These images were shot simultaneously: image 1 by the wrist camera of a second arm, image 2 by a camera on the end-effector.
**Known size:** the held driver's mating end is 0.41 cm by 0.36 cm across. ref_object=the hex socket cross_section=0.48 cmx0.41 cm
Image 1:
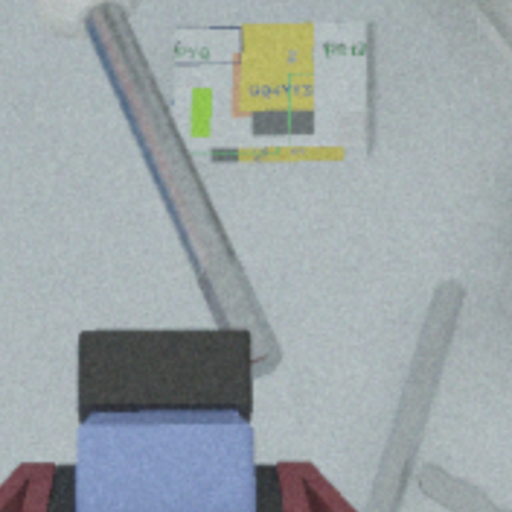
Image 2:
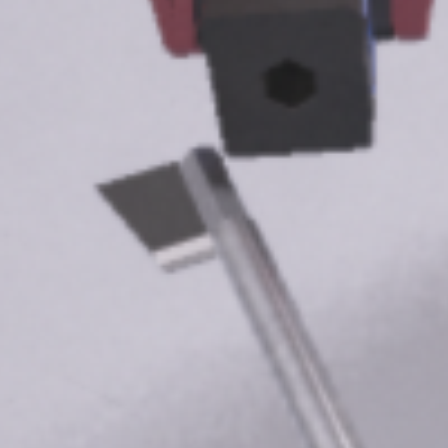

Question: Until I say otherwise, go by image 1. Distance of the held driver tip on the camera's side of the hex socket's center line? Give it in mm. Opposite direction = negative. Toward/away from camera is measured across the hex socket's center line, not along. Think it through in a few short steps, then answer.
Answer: Image 1: tip at [262, 368], hex socket at [164, 364]
Image 2: tip at [201, 161], hex socket at [289, 85]
Let g be the gap along the axis, d the offset away from image 1's camera, and s the offset to the right in image 1
s ≈ 8.0 mm
In image 1 it looks -0.4 mm out along the axis: 0.93 g - 0.38 d + 0.01 s = -0.4
In image 2 it looks 6.9 mm out along the axis: 0.55 g + 0.83 d + 0.13 s = 6.9
Solving: g = 1.9 mm, d = 5.8 mm
Answer: -5.8
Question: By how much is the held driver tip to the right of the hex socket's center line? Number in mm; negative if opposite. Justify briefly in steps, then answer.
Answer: Tip at [262, 368], hex socket at [164, 364]
Gap along the axis ≈ 1.8 mm
Pushed straight in, it lands at [263, 388]
Its miss has a component of 98.4 px to the right
Scale that way ≈ 12.27 px/mm
Offset = 98.4 / 12.27 = 8.0 mm
Answer: 8.0
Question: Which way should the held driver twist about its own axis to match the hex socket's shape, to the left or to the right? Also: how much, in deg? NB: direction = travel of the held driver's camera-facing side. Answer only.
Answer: Left, 18 degrees
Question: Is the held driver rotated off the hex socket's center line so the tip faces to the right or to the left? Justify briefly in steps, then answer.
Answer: Tip at [262, 368]
30 mm back along its center line: [139, 96]
If it were straight, that would be at [252, 58]
The difference has a component of 114.3 px to the left
At about 10.97 px/mm, that's 114.3 / 10.97 = 10.4 mm
Its back end leans asin(10.4 / 30) = 20° that way, so its tip points to the right
Answer: Right
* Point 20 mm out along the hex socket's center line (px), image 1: [162, 142]
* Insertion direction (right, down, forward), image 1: [0.00, 0.95, -0.32]
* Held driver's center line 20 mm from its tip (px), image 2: [272, 315]
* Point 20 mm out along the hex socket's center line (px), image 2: [277, 234]
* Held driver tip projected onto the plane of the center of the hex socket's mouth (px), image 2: [202, 148]
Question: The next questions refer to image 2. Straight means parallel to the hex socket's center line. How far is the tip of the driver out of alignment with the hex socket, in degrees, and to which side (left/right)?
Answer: 21 degrees, left
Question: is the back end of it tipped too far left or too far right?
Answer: right
